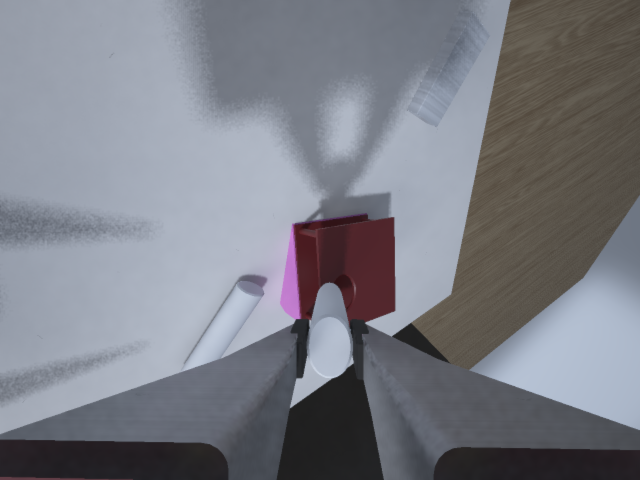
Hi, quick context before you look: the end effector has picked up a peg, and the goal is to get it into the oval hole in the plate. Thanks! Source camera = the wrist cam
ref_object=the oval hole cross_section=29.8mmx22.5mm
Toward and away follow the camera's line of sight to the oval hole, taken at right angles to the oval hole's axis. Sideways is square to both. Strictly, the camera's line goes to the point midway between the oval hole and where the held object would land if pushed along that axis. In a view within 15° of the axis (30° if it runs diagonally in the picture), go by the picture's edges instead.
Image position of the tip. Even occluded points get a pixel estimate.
(329, 300)
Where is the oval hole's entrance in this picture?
(343, 293)
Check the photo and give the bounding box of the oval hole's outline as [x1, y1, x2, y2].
[331, 275, 355, 312]
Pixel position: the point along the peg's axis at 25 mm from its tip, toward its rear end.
(329, 307)
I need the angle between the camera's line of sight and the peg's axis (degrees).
10
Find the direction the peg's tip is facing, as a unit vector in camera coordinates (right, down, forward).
[0.03, 0.01, 1.00]
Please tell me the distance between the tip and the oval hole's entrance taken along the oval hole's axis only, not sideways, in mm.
8.2
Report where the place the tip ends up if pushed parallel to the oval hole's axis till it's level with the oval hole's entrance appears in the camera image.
(323, 297)
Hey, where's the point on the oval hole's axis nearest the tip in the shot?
(350, 296)
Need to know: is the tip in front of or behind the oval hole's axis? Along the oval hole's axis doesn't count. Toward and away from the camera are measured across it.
in front
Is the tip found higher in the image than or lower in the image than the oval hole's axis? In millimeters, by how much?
9.1 mm lower
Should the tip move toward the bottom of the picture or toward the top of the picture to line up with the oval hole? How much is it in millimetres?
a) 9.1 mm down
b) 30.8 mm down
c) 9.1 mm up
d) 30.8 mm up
c
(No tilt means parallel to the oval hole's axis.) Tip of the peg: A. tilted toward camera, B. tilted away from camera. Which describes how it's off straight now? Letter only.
B
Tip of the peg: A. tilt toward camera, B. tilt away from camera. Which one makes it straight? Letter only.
A
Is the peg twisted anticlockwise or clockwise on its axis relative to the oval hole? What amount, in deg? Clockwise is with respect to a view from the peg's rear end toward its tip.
7 degrees clockwise
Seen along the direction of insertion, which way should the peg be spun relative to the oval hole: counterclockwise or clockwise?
It should be spun counterclockwise.
